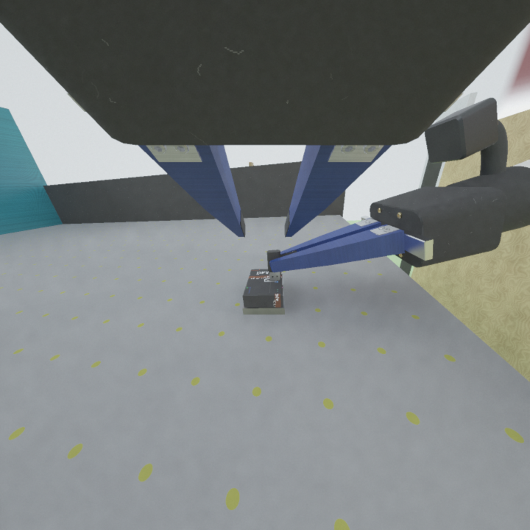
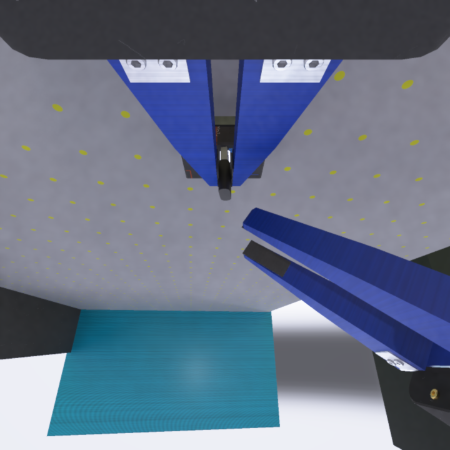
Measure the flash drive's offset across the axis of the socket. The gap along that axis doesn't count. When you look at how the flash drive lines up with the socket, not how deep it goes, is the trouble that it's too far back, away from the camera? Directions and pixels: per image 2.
No
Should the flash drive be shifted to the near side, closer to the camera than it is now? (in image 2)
No
